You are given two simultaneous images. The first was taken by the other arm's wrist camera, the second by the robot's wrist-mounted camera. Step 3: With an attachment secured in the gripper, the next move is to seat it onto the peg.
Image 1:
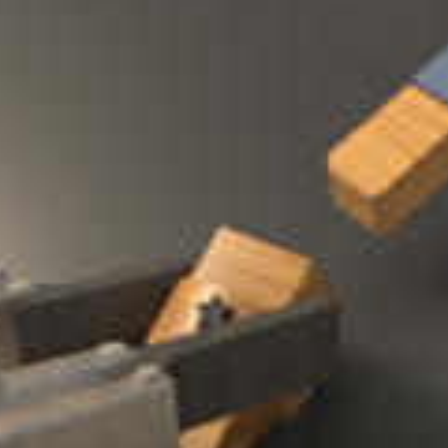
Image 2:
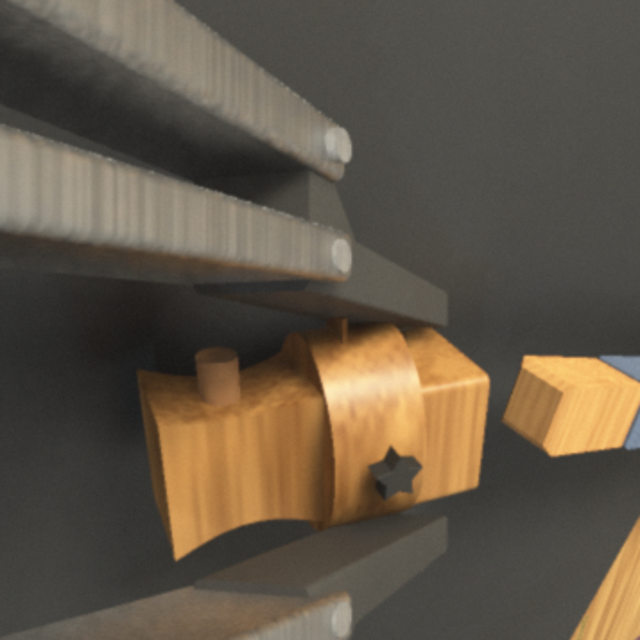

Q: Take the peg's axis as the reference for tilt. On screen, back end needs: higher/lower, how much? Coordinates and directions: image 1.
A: Higher, 18.4°
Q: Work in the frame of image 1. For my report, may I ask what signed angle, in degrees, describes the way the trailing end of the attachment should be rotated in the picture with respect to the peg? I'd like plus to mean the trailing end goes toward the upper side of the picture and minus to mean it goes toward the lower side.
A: +18.4°
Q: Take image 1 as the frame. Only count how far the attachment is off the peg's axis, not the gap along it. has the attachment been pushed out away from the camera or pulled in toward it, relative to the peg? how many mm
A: pushed out away from the camera, 2 mm
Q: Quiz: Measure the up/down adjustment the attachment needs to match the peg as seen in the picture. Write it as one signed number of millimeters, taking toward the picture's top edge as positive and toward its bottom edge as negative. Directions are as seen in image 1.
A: +1 mm
